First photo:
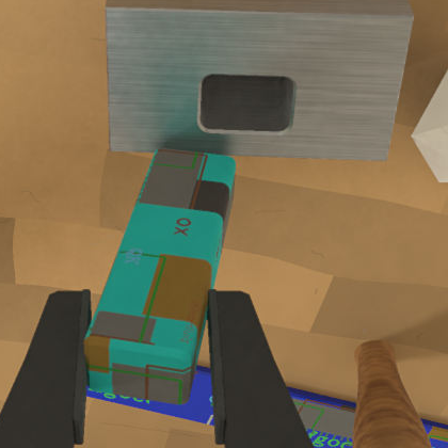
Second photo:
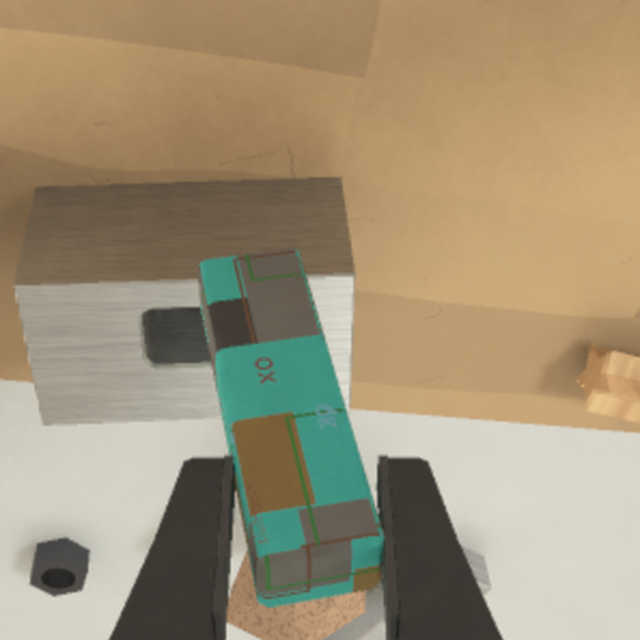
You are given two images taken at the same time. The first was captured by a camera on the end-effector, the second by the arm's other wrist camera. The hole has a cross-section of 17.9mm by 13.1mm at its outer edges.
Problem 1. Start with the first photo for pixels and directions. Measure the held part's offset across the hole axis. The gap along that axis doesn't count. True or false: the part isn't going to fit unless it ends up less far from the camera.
True
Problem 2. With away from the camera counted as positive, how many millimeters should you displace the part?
-14.9 mm
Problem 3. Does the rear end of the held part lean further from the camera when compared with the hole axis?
No
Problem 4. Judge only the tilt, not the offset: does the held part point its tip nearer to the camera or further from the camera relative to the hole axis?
Further
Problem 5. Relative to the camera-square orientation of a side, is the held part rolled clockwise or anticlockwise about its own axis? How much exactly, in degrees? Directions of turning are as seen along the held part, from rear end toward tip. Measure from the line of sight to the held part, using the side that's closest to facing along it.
Anticlockwise, 12 degrees
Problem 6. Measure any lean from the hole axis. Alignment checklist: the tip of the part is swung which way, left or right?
right
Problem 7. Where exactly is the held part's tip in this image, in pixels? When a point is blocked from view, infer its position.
x=194, y=173
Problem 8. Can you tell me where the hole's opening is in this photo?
x=246, y=105
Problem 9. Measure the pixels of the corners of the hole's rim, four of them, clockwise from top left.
x=201, y=75, x=295, y=78, x=289, y=133, x=199, y=130
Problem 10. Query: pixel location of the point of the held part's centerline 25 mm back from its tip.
x=172, y=248
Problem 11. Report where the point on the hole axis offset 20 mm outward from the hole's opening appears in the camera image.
x=249, y=167
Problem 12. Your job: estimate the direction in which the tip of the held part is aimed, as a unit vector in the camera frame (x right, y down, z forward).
[0.20, -0.51, 0.84]
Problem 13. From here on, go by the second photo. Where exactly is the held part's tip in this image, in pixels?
x=248, y=276
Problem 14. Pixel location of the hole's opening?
x=195, y=337
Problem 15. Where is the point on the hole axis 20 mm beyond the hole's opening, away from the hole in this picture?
x=193, y=422
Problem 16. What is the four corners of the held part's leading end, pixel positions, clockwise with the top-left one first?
x=202, y=260, x=293, y=248, x=293, y=292, x=205, y=304
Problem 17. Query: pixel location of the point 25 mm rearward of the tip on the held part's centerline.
x=277, y=391
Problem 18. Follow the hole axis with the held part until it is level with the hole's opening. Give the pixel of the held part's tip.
x=248, y=266
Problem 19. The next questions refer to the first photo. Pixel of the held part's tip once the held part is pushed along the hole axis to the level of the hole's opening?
x=195, y=165
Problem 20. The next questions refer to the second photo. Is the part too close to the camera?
Yes.
